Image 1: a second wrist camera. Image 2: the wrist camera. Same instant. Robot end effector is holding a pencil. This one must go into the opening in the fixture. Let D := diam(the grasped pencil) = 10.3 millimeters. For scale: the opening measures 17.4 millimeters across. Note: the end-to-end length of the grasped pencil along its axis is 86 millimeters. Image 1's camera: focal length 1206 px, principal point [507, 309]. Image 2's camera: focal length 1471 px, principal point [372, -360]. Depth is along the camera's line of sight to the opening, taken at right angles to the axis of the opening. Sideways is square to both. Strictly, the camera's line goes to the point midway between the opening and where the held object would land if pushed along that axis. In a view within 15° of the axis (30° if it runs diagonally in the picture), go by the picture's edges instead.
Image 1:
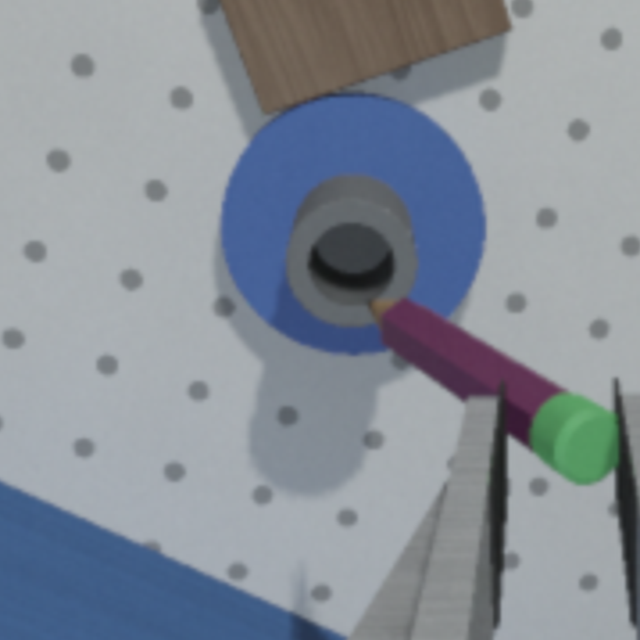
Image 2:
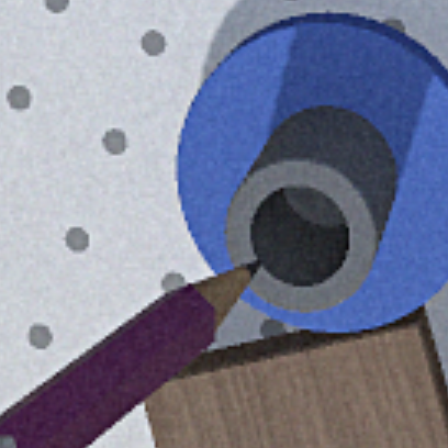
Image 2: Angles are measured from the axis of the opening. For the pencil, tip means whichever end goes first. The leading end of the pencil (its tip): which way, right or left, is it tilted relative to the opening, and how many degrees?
Right, 16°

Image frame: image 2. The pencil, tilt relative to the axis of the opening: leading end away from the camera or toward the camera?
Toward

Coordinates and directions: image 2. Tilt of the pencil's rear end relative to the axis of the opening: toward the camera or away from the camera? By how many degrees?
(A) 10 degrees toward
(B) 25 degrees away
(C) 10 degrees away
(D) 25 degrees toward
C

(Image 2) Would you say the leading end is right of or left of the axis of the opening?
Left

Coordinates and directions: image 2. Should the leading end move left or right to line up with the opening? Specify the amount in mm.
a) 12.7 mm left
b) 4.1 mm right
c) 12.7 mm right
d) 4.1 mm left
b
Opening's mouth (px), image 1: [351, 264]
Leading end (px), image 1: [368, 302]
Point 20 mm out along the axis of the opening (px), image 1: [350, 292]
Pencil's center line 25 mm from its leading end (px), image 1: [417, 333]
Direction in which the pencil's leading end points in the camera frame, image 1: [-0.43, -0.22, 0.88]
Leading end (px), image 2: [258, 263]
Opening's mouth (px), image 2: [299, 236]
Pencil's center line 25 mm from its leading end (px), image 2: [166, 335]
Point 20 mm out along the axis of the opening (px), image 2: [275, 287]
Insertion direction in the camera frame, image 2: [0.14, -0.01, 0.99]
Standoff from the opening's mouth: 18.0 mm
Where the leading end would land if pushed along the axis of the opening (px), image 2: [281, 219]
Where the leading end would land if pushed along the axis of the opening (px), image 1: [368, 276]
